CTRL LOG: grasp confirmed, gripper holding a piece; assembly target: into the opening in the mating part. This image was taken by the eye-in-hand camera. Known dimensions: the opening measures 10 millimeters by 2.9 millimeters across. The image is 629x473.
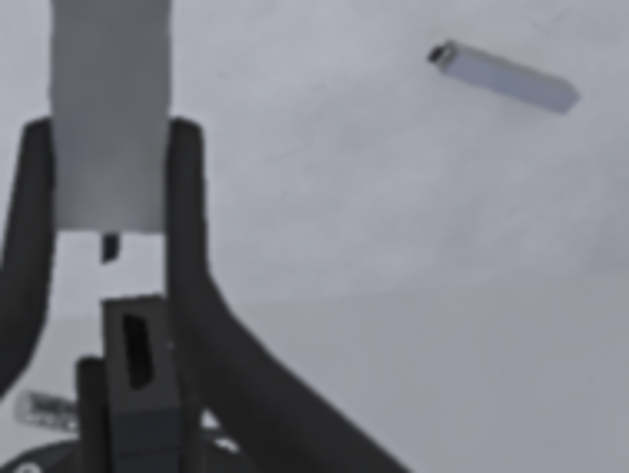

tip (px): (112, 231)
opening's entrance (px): (138, 350)
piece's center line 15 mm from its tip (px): (113, 122)
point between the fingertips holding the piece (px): (114, 140)
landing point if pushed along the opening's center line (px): (117, 361)
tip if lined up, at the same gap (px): (136, 219)
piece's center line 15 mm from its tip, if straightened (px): (108, 123)
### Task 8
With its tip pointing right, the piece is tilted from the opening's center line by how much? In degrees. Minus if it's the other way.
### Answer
-2
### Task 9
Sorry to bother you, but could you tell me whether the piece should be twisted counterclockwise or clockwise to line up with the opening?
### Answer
Counterclockwise
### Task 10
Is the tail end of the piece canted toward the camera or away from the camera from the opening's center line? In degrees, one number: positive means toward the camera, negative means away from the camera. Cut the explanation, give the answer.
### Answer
-1
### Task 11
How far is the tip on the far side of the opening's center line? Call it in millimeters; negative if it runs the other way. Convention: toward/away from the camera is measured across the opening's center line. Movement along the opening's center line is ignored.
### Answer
-1.4
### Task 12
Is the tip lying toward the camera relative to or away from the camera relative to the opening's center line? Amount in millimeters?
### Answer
toward, 1.4 mm
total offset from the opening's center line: 2.8 mm
